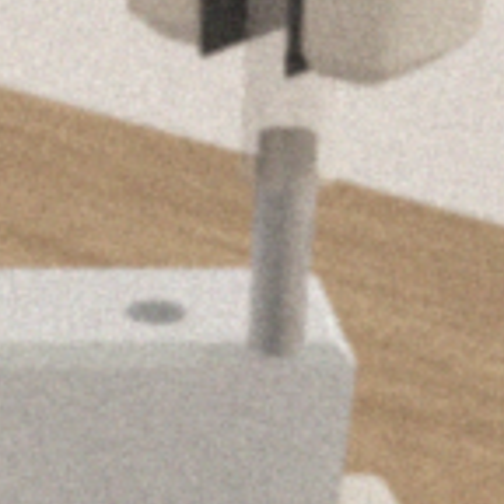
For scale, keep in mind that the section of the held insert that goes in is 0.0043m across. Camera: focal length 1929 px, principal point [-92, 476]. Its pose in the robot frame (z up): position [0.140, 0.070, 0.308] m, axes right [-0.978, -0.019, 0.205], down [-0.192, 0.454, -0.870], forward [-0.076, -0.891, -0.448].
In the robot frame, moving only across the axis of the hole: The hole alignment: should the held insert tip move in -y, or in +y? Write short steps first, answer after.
Move right ≈ -9.2 mm, along [-0.97, 0.15, 0.20]
Move away from the camera ≈ 6.2 mm, along [-0.14, -0.99, 0.06]
y: -9.2 × 0.15 + 6.2 × -0.99 = -7.5 mm
So: -y

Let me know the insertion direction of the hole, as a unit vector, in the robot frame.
[-0.21, -0.03, -0.98]

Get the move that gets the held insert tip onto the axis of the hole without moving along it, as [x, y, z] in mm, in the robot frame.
[8.0, -7.5, -1.5]

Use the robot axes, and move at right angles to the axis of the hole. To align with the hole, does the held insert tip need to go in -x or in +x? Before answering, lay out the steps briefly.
Move right ≈ -9.2 mm, along [-0.97, 0.15, 0.20]
Move away from the camera ≈ 6.2 mm, along [-0.14, -0.99, 0.06]
x: -9.2 × -0.97 + 6.2 × -0.14 = 8.1 mm
So: +x

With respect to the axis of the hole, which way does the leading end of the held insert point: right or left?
right

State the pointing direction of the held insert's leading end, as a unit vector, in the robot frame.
[-0.24, -0.05, -0.97]

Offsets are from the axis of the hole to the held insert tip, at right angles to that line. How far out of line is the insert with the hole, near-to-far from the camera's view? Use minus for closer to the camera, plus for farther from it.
-6.2 mm

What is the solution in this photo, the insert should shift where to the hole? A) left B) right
A

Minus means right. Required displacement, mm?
9.2 mm
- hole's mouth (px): [155, 311]
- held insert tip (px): [275, 345]
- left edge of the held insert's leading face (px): [246, 344]
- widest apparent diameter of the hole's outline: 63 px
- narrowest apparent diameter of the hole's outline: 25 px
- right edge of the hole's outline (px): [187, 313]
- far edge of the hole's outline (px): [157, 299]
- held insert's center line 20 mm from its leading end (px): [291, 85]
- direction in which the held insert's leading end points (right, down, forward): [0.04, 0.87, 0.49]
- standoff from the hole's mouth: 0.6 mm
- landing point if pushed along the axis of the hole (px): [275, 353]
